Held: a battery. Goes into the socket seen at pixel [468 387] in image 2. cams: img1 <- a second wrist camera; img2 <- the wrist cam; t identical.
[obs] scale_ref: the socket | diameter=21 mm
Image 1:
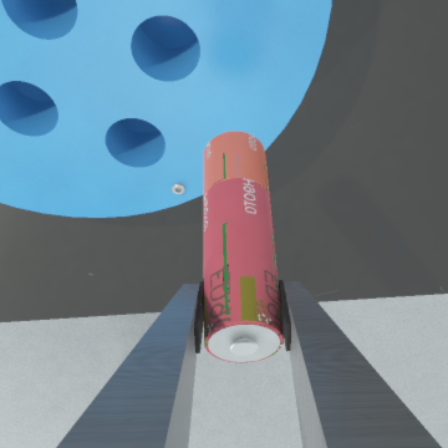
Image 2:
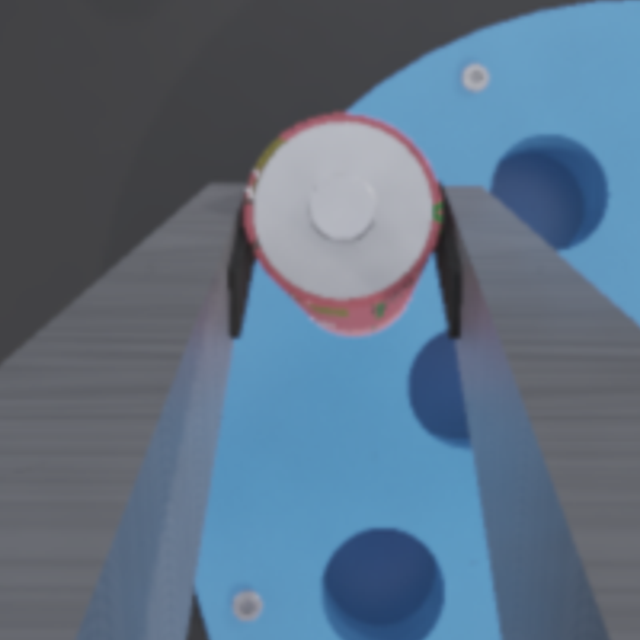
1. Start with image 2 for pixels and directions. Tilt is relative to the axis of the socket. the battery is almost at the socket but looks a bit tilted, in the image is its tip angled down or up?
its tip is angled down.
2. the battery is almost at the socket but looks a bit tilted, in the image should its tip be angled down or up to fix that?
its tip should be angled up.
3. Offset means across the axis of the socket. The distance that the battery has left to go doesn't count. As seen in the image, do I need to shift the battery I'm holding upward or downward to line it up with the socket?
downward
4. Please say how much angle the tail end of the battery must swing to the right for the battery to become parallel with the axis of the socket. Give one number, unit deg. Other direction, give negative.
1
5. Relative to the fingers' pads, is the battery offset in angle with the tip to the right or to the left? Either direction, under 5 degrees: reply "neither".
neither
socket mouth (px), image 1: (165, 50)
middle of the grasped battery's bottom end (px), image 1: (234, 155)
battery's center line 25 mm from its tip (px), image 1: (237, 216)
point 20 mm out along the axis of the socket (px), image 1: (161, 87)
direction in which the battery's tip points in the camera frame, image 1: [-0.04, -0.81, 0.59]
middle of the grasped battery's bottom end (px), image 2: (353, 274)
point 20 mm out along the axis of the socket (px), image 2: (482, 392)
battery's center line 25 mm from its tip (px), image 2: (350, 256)
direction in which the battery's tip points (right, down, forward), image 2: [0.02, 0.17, 0.99]
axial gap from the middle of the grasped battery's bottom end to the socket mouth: 28.6 mm
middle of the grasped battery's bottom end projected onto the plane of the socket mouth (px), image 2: (352, 284)
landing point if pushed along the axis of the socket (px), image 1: (233, 99)
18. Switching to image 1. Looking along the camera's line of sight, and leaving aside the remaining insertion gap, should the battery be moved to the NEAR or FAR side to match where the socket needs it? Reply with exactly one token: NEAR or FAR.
NEAR
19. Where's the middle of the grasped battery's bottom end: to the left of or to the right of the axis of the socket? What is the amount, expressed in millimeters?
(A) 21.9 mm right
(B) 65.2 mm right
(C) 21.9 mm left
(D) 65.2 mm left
A
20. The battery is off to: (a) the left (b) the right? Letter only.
b
